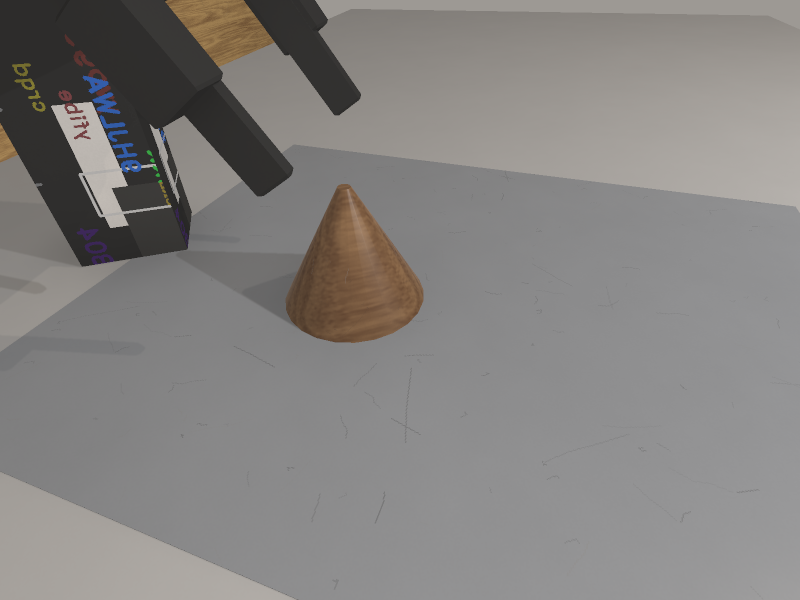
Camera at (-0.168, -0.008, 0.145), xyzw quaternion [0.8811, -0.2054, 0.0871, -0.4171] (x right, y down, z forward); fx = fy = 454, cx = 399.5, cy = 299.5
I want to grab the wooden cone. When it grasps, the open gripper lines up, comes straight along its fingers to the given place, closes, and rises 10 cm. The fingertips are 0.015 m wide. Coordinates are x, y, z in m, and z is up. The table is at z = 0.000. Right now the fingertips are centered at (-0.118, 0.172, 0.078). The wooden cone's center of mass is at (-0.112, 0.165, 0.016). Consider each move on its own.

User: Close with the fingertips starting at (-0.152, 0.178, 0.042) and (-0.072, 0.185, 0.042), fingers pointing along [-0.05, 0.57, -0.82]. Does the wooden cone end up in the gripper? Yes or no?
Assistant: No

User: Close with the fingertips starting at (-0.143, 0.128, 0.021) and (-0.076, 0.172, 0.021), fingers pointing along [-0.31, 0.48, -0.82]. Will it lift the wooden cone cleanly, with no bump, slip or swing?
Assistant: No
